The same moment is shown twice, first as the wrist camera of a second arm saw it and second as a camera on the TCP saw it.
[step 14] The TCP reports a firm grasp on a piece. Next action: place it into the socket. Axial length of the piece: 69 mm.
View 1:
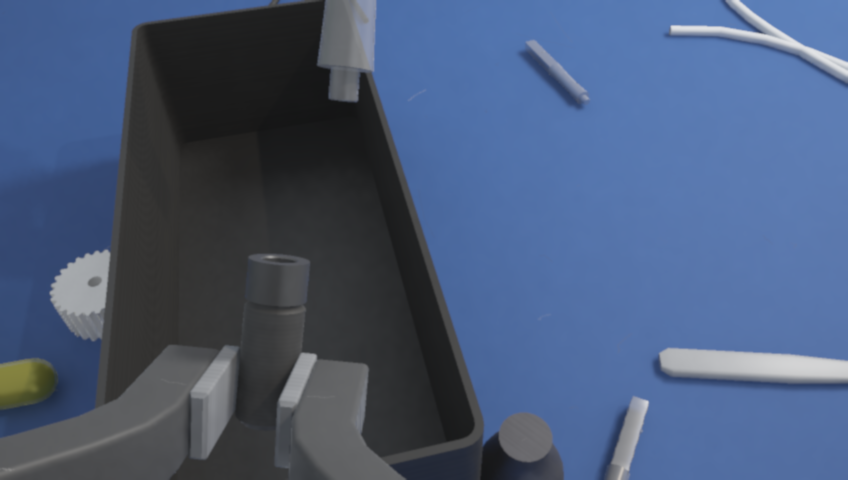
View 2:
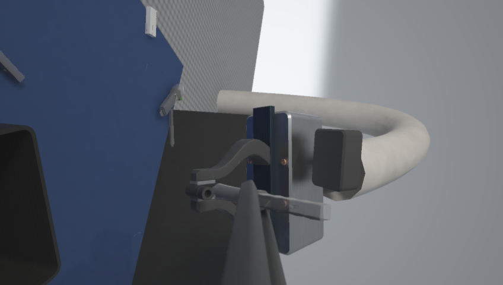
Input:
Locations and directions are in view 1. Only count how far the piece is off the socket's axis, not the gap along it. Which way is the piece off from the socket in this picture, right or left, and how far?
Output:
Right, 6.9 mm
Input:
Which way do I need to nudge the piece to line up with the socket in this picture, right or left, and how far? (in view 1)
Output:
Left, 6.9 mm
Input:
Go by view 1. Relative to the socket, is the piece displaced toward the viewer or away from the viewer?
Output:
Away from the viewer
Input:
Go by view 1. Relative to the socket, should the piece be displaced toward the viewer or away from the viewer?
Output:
Toward the viewer
